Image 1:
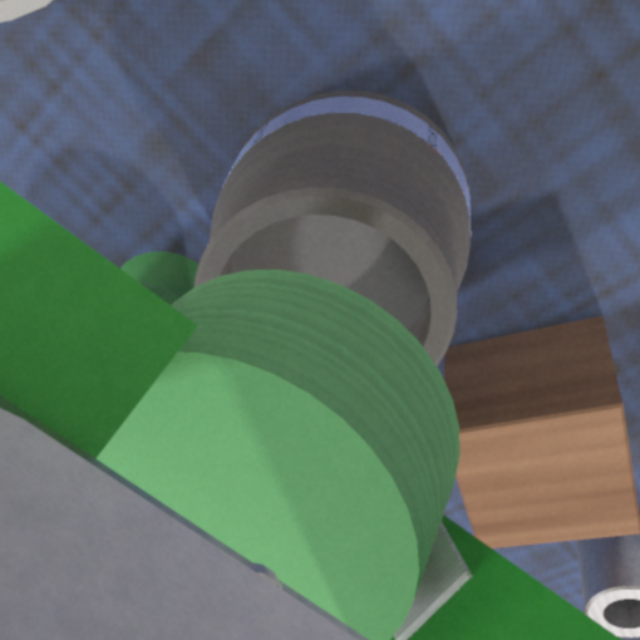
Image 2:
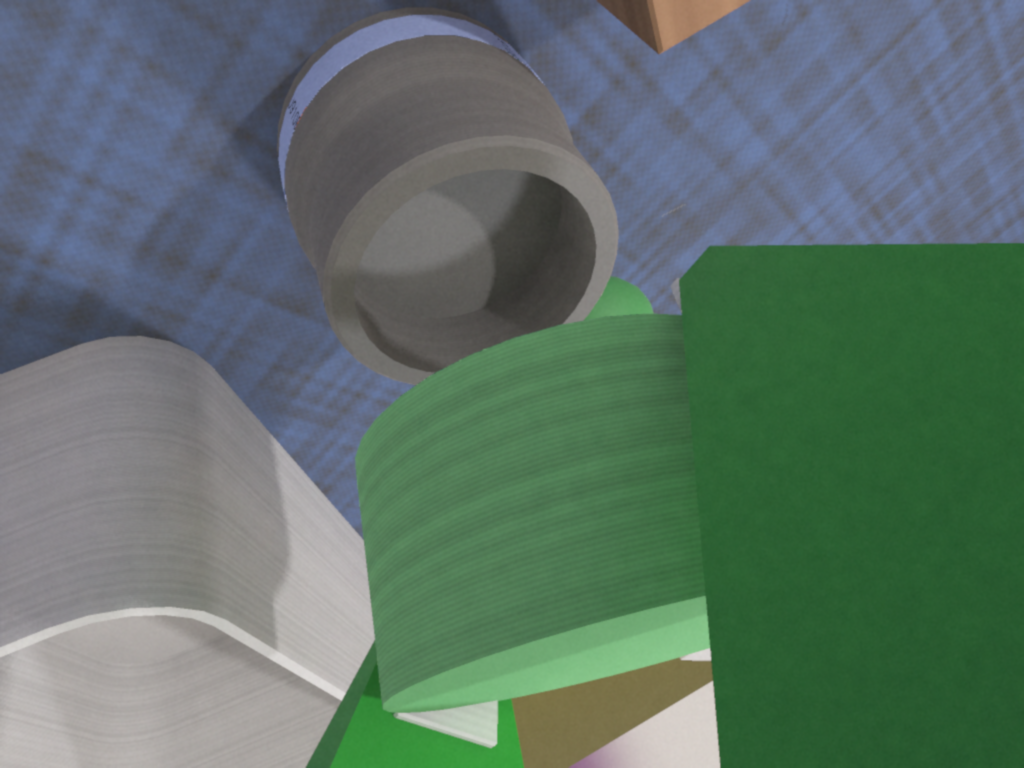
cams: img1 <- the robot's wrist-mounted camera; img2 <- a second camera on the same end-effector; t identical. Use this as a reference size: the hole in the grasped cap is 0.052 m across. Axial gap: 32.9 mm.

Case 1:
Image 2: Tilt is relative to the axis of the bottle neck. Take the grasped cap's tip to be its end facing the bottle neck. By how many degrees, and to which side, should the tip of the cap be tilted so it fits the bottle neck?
9° to the left
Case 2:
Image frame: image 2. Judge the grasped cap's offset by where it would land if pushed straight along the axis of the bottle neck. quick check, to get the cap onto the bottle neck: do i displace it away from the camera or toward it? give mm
toward the camera, 1.4 mm
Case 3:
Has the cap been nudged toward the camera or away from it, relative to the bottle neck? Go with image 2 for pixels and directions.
Away from it
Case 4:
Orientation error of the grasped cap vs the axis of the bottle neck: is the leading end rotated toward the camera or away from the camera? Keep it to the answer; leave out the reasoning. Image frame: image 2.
Toward
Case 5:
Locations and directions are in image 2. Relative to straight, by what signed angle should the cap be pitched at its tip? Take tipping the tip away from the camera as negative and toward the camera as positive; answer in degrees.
-9°
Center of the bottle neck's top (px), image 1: [319, 315]
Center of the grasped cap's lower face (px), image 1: [287, 428]
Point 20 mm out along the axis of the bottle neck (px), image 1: [304, 376]
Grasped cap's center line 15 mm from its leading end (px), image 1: [253, 478]
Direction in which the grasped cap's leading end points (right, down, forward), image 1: [0.43, -0.52, 0.74]
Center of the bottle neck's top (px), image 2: [480, 284]
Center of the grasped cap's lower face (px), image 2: [562, 437]
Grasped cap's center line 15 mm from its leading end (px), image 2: [593, 543]
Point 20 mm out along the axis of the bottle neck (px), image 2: [521, 368]
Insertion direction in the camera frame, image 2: [-0.32, -0.71, 0.62]
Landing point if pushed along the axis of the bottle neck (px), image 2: [489, 287]
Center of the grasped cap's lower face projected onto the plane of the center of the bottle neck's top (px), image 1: [313, 321]
